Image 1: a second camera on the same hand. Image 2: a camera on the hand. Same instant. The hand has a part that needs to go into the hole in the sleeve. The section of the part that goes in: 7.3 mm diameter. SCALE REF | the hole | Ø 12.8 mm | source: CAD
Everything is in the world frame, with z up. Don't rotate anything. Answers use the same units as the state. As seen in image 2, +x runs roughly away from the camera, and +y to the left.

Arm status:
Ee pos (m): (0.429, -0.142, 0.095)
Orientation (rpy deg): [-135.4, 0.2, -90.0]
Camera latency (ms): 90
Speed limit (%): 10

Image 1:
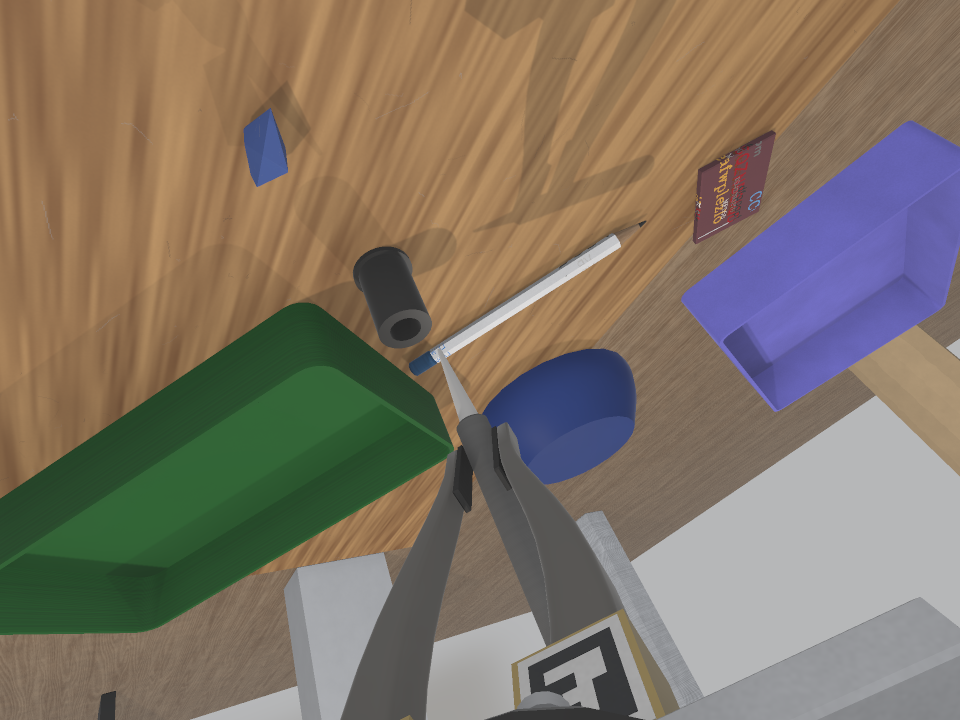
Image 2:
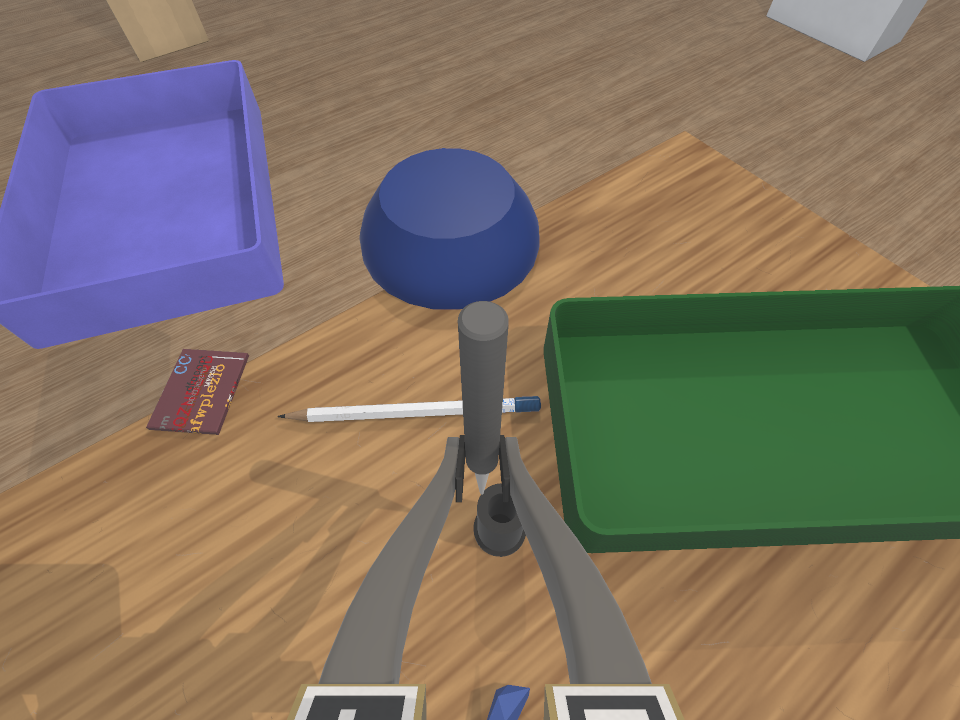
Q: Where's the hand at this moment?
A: (0.429, -0.142, 0.095)

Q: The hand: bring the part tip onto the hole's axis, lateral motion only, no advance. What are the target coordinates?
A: (0.427, -0.151, 0.095)

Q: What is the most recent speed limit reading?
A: 10%

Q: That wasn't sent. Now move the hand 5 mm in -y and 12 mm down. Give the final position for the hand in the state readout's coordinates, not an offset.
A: (0.429, -0.147, 0.083)
